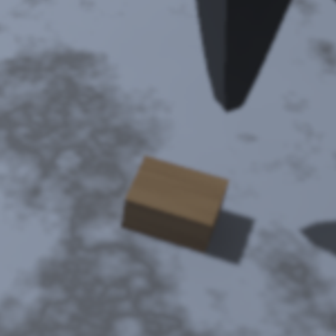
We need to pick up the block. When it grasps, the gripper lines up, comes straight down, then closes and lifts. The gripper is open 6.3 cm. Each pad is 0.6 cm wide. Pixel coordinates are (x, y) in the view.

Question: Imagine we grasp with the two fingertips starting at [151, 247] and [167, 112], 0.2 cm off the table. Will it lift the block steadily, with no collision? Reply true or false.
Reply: true
